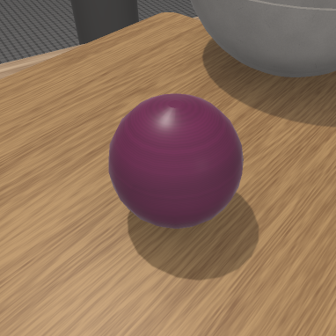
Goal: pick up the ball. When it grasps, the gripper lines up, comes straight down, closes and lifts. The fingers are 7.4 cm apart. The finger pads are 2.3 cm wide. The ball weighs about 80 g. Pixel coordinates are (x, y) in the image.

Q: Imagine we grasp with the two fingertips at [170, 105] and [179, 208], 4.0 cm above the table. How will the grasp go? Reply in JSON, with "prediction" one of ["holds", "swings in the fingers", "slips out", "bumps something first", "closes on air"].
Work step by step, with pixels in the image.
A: Way in: clear.
The fingers overlap it by 2.4 cm from their tips.
Width at the pads: 6.0 cm
Once gripped, the pads press on it about 10° from head-on.
Weight: about 80 g
Center of mass: [176, 161], 0.2 cm horizontally from the middle of where it's gripped
The pads can hold that.
Answer: {"prediction": "holds"}
